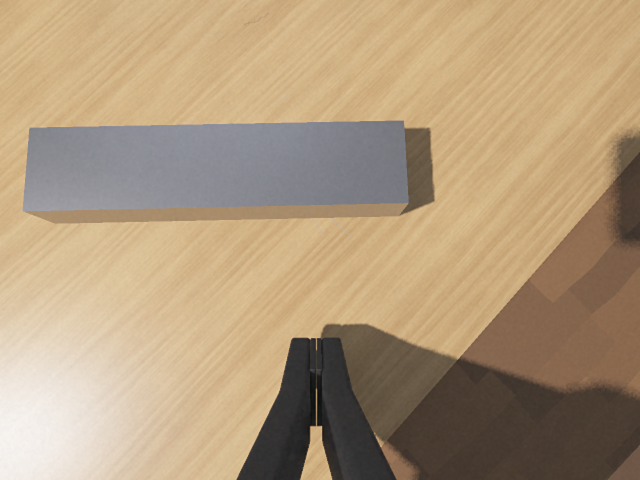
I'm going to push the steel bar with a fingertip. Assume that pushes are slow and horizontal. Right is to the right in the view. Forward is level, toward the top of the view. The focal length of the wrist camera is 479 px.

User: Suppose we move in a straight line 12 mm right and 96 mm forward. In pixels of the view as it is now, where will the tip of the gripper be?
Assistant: [348, 92]

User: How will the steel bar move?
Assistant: It slides, and turns counterclockwise by about 40° (seen from above).
